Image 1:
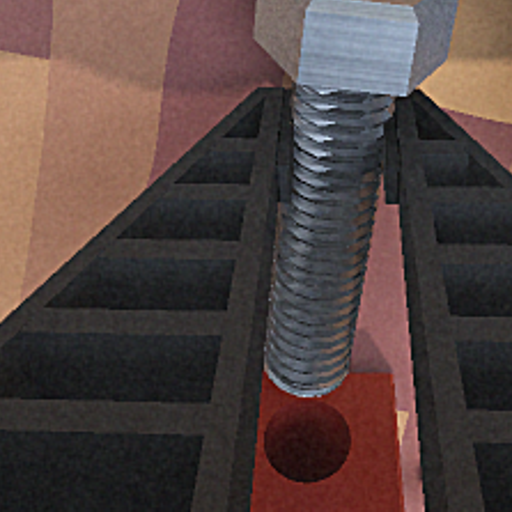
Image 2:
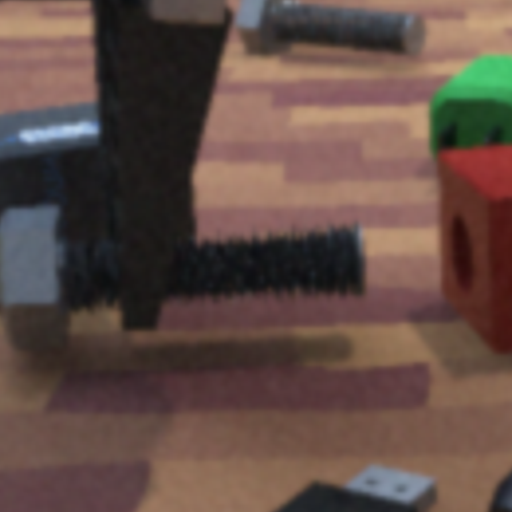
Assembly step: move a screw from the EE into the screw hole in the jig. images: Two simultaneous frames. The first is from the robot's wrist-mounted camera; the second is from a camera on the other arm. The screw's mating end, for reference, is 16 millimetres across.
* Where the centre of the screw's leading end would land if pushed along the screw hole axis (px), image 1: [306, 444]
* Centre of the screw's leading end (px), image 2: [362, 259]
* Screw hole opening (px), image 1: [307, 438]
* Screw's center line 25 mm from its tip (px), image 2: [239, 267]
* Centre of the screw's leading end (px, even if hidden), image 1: [305, 359]

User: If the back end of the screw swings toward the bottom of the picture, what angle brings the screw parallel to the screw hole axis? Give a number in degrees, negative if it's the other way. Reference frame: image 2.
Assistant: 2

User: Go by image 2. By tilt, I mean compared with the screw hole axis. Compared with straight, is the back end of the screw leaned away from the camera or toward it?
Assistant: Away from the camera

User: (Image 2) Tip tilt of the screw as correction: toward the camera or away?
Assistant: As correction, the tip should be tilted 7° away from the camera.
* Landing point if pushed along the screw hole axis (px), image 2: [461, 248]
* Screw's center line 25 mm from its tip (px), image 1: [321, 245]
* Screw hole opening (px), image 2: [461, 254]
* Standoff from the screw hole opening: 21 mm
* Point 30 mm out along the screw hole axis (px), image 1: [305, 314]
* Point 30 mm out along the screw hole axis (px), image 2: [319, 269]

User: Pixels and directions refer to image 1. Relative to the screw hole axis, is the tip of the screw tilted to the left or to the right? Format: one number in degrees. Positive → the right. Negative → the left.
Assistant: -7

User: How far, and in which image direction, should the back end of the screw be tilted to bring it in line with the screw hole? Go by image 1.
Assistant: 7° to the left
